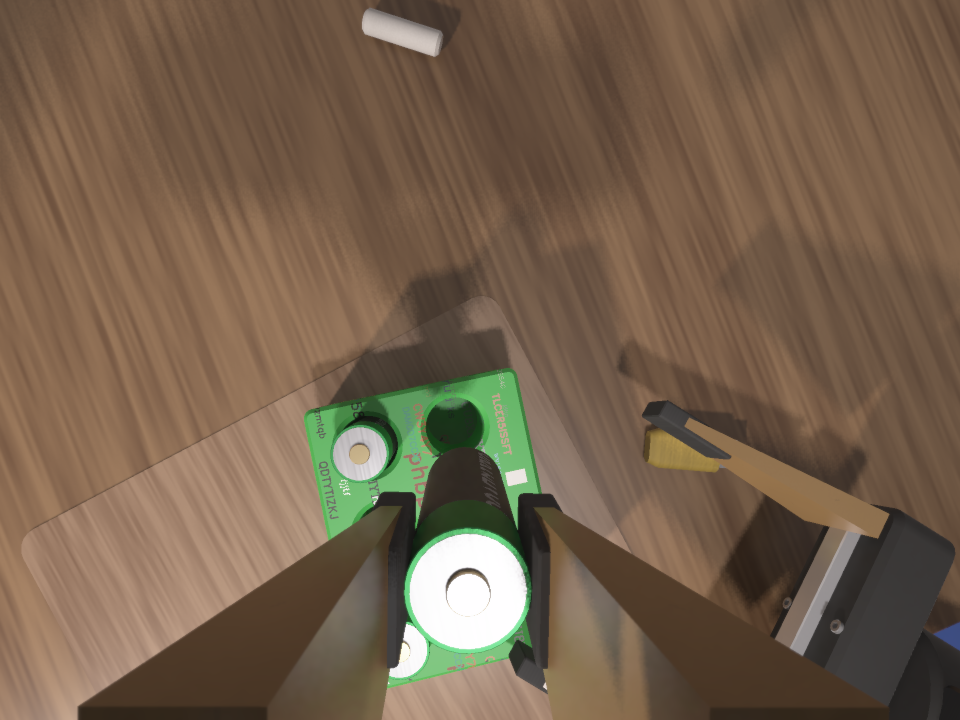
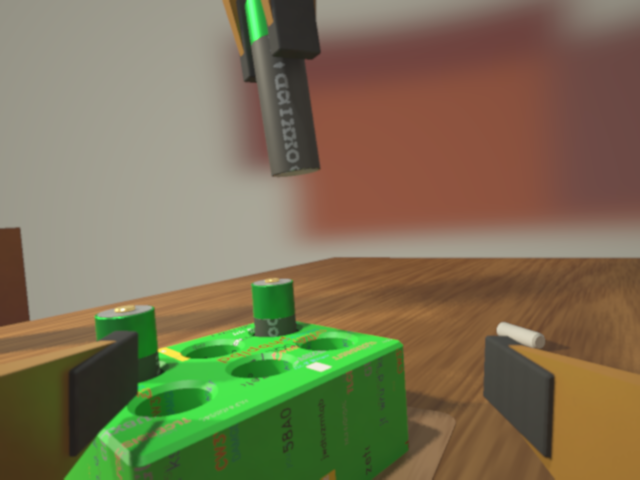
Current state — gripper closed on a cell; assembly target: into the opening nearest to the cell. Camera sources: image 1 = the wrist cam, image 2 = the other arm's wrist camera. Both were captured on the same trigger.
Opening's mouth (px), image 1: x=455, y=427
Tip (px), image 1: x=464, y=484
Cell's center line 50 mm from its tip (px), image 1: x=466, y=547
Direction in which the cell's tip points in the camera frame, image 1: [-0.03, -0.04, 1.00]
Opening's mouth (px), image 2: x=326, y=340
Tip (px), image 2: x=296, y=173
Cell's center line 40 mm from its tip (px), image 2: x=281, y=77
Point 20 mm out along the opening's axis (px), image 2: x=323, y=296
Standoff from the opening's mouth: 73.8 mm
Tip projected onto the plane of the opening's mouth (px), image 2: x=308, y=345
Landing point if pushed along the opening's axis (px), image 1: x=455, y=451
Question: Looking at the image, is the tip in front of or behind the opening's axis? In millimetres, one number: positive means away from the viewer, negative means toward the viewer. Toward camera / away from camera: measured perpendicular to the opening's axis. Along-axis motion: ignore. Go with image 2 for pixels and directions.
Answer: -5.3
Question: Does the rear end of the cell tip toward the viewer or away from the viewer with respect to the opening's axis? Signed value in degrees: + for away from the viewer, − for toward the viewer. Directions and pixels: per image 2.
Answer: 0
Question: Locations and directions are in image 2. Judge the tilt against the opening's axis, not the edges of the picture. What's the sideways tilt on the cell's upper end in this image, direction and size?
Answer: Left, 5°
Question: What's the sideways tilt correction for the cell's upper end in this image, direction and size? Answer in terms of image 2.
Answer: Right, 5°
